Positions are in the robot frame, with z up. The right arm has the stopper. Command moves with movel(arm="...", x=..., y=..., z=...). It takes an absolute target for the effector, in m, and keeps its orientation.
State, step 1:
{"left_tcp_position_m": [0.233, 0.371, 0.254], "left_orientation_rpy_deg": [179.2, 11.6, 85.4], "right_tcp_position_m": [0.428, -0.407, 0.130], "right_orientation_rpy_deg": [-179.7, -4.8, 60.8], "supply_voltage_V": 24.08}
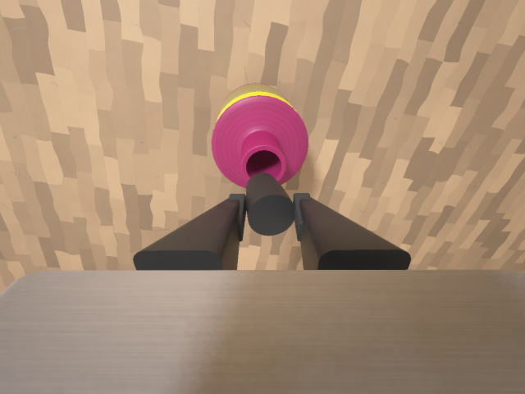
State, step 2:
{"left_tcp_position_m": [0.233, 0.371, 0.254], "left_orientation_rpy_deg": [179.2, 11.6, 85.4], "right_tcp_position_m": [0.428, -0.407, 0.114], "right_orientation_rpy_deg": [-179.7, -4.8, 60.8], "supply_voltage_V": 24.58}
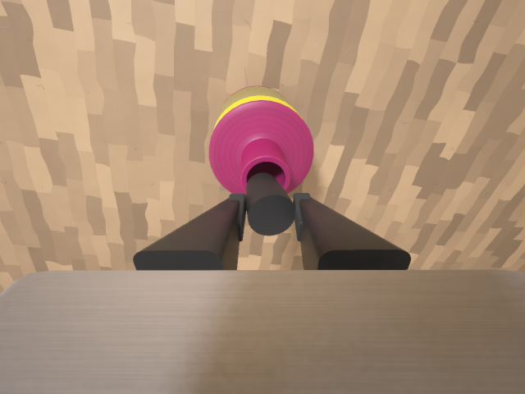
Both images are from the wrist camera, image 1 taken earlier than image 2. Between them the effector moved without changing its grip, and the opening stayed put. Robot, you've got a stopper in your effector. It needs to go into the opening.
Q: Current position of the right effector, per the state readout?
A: [0.428, -0.407, 0.114]
